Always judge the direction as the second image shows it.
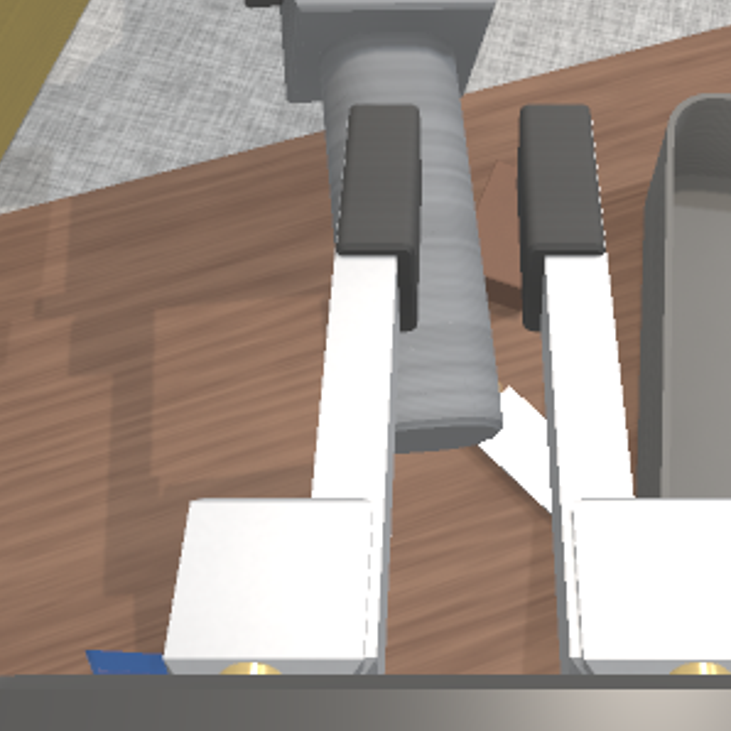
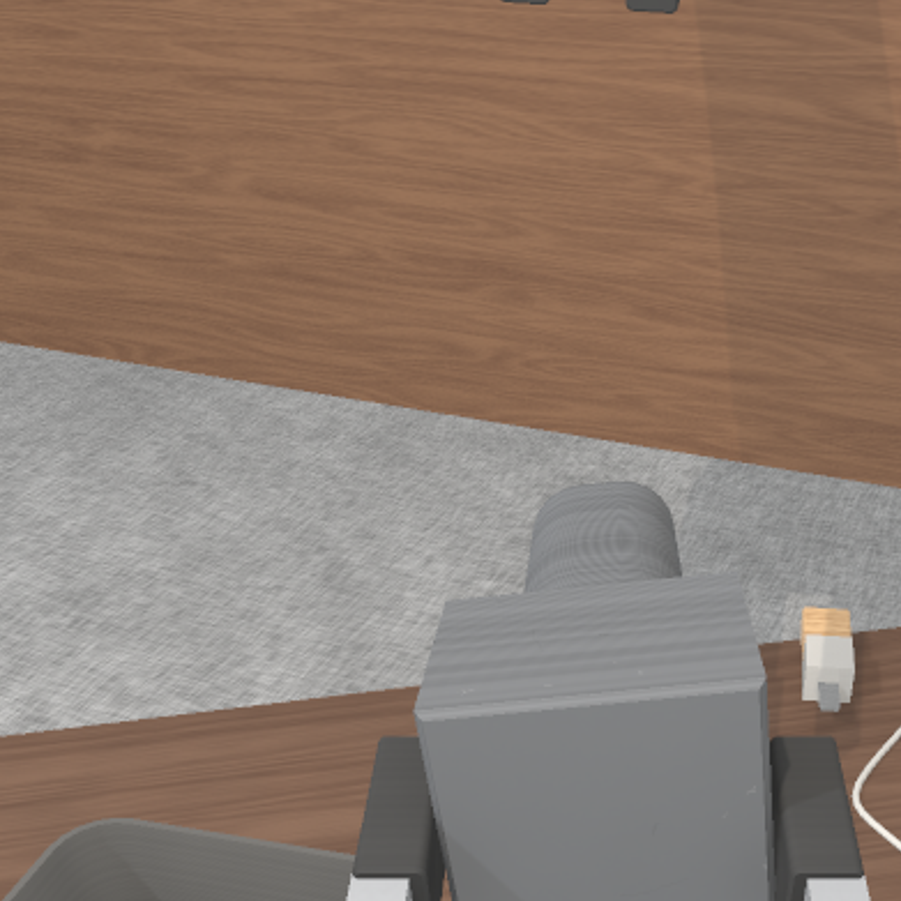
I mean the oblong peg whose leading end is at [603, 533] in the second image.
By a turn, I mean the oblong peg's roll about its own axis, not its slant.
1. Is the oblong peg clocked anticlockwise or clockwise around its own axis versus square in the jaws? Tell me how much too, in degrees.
Anticlockwise, 6.0°
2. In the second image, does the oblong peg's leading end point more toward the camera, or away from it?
Away
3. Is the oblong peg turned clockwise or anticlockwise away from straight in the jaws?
Anticlockwise
